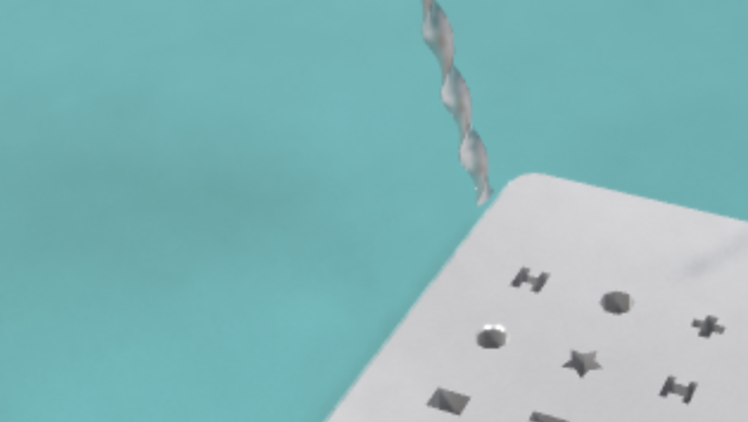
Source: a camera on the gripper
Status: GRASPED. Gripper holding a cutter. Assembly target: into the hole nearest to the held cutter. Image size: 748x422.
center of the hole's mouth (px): (491, 337)
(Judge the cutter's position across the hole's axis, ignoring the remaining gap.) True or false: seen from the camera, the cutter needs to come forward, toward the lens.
False
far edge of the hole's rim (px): (491, 326)
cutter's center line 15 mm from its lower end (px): (457, 101)
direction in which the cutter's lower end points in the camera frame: [0.19, 0.83, 0.53]
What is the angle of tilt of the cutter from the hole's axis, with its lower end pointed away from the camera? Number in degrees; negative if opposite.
0
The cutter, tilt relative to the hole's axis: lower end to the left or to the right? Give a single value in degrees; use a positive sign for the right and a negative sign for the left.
11
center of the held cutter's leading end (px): (484, 196)
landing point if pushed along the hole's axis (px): (492, 358)
